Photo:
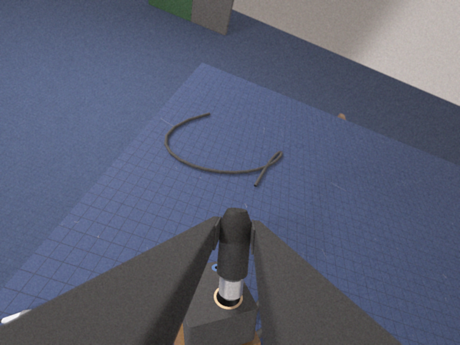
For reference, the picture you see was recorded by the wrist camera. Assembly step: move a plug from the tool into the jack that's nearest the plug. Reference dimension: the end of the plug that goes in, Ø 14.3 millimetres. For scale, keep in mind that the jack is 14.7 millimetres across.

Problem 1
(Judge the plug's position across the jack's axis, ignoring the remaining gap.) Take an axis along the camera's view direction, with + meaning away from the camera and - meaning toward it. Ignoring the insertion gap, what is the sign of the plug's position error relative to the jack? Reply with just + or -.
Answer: -
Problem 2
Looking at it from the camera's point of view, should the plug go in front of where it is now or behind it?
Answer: behind
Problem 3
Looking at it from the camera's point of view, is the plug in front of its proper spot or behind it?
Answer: front
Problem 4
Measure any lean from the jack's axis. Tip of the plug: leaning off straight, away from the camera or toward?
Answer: Toward
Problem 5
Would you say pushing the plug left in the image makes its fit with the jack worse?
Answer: No
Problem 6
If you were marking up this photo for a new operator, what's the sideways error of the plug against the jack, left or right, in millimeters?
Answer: Right, 1 mm
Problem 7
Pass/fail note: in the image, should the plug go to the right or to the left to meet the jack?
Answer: To the left
